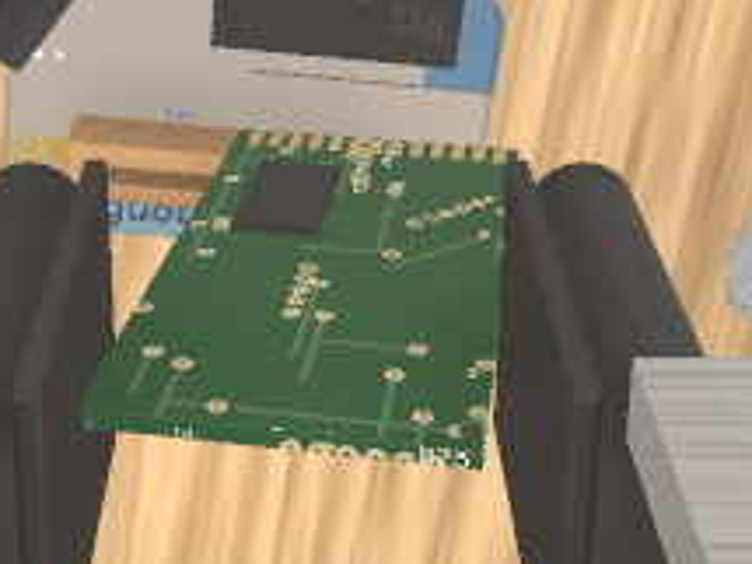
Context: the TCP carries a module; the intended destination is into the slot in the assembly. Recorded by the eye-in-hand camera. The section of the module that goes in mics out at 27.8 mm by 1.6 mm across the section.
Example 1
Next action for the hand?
Swing the module's rear end 10° right and 4° away from the camera, pivoting on its tip. Twist it 6° clockwise, as seen from its rear end. Move the module 15.8 mm left and 6.7 mm away from the camera. Then push it straight in.
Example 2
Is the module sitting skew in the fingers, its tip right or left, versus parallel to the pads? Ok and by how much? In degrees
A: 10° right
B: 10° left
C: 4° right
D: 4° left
A
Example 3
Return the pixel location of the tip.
x=378, y=145
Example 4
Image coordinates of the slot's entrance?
x=221, y=185
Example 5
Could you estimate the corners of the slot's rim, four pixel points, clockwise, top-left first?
x=85, y=163, x=358, y=188, x=355, y=206, x=84, y=181
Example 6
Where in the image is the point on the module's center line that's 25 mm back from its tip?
x=338, y=257
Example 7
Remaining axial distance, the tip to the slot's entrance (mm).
3.9 mm
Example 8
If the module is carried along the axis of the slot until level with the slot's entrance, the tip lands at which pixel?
x=376, y=128
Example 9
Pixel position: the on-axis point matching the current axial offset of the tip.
x=219, y=203
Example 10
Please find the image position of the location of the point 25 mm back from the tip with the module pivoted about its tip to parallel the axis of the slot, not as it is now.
x=390, y=276
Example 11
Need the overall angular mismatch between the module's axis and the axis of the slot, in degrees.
11
